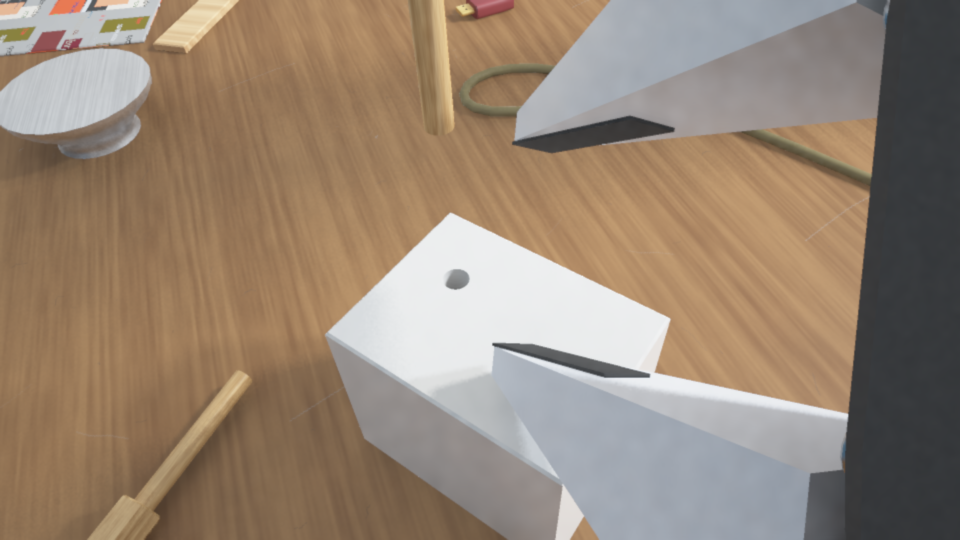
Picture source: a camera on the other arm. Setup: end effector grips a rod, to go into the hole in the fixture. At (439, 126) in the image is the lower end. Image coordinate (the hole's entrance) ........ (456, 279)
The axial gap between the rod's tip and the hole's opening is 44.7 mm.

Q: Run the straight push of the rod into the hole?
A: Yes. It's lined up and straight, so slide it straight in.

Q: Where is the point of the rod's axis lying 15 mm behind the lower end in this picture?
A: (431, 53)

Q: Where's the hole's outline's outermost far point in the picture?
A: (455, 268)

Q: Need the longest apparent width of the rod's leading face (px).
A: 31

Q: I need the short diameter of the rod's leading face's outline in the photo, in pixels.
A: 19

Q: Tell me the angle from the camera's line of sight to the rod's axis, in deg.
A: 53

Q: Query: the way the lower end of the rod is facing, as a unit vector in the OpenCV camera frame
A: [0.04, 0.65, 0.76]

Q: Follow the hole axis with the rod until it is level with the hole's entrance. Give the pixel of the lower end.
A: (455, 280)

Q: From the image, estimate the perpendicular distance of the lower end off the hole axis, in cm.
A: 0.04
